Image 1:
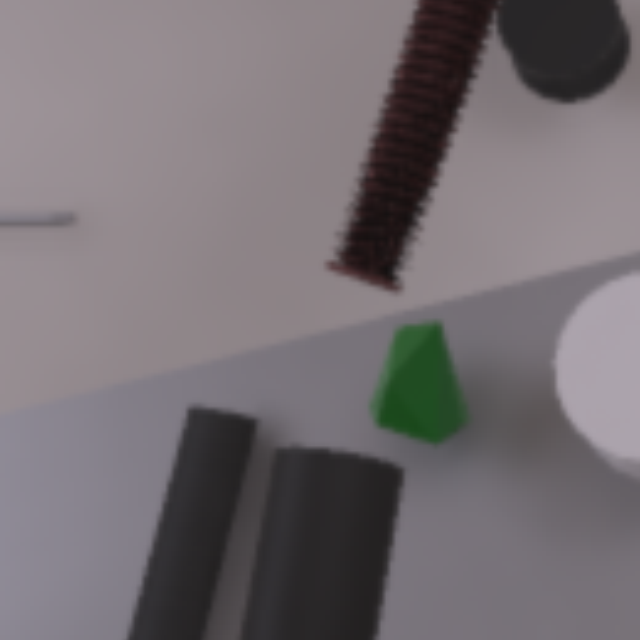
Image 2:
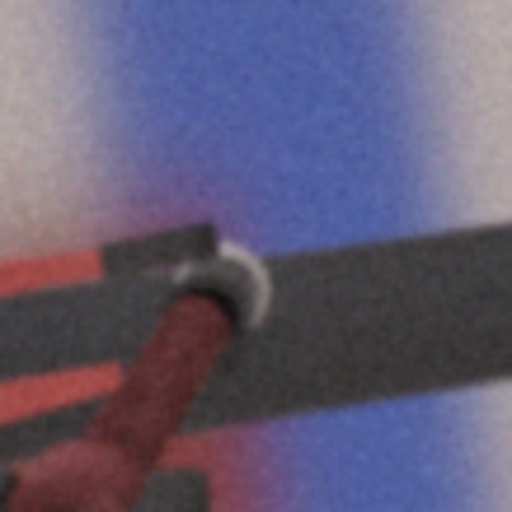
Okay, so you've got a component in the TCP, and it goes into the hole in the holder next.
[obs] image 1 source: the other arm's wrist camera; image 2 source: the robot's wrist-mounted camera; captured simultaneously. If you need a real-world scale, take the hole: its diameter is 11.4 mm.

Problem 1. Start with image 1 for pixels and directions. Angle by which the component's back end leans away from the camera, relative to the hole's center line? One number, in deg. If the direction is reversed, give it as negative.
-15
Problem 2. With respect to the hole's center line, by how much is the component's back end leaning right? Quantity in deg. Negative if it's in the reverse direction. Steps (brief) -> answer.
Leading end at x=362, y=281
30 mm back along its center line: x=444, y=47
If it were straight, that would be at x=403, y=54
The difference has a component of 38.5 px right
At about 8.36 px/mm, that's 38.5 / 8.36 = 4.6 mm
Its back end leans asin(4.6 / 30) = 9° that way, so its leading end points left
=> 9
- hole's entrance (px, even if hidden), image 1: x=340, y=462
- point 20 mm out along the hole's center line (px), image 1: x=368, y=299
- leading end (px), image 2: x=196, y=327
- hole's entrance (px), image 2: x=204, y=319
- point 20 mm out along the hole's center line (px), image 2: x=193, y=335
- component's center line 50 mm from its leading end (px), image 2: x=96, y=488
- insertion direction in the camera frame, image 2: [-0.14, -0.03, 0.99]
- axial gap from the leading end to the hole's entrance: 22.5 mm
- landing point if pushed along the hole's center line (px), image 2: x=207, y=309
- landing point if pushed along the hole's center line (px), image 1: x=330, y=462
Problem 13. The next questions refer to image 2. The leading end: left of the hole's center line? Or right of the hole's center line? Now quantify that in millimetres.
right, 0.6 mm
